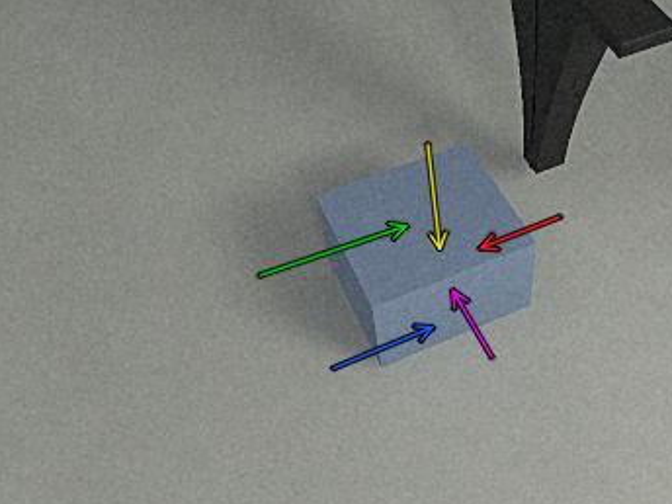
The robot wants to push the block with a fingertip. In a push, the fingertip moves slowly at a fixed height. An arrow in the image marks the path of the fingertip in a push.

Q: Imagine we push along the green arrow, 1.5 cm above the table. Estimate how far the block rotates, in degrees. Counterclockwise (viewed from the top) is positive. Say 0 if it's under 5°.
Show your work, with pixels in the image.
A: The push goes from [259, 275] to [406, 226].
In the image, it goes mostly right.
The center of mass is at [425, 251]. Projected to the push's height, it's at [426, 260].
The push's line passes above the center of mass.
Pushing right, above the center of mass, turns it clockwise.
Answer: -24
